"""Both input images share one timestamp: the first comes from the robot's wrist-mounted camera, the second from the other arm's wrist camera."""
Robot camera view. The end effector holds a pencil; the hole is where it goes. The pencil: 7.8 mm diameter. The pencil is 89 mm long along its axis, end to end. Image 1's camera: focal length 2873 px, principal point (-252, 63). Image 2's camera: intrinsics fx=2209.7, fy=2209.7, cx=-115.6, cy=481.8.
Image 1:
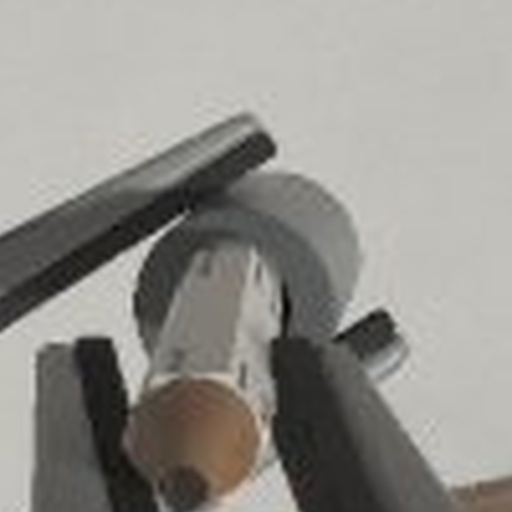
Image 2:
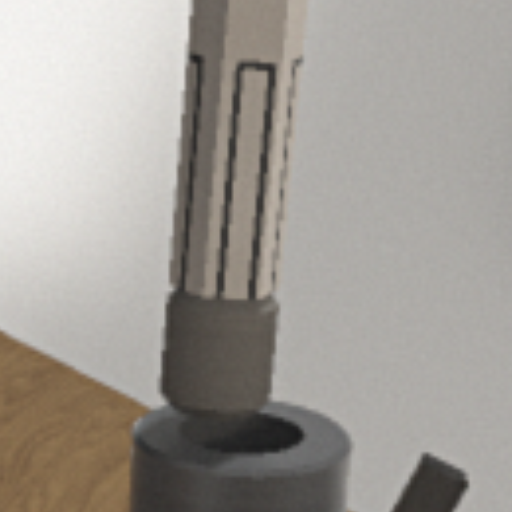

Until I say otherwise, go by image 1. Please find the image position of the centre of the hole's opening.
(233, 308)

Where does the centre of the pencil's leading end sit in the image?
(230, 281)

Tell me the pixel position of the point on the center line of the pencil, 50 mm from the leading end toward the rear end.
(208, 380)

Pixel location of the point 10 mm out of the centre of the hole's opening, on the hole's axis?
(220, 325)

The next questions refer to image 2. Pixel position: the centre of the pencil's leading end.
(213, 408)

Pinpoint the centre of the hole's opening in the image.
(241, 431)

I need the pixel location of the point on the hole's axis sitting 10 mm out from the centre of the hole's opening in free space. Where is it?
(250, 296)

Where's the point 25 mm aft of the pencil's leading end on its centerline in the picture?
(244, 54)

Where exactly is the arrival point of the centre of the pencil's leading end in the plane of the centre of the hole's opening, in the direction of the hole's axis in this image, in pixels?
(212, 425)

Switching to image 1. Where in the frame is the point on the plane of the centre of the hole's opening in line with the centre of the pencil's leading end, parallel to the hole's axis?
(232, 279)

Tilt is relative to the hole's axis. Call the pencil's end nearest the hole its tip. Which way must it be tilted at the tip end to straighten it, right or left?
right

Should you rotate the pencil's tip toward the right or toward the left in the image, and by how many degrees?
Toward the right, 4.0°

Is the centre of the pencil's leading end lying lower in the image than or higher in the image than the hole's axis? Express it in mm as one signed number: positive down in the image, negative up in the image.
-2.2

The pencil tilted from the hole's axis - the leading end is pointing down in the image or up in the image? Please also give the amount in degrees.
0.0°

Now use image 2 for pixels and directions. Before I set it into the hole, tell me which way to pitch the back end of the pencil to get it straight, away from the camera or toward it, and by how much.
Toward the camera by 3.6°

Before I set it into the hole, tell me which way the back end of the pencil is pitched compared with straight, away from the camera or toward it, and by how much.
Away from the camera by 3.6°
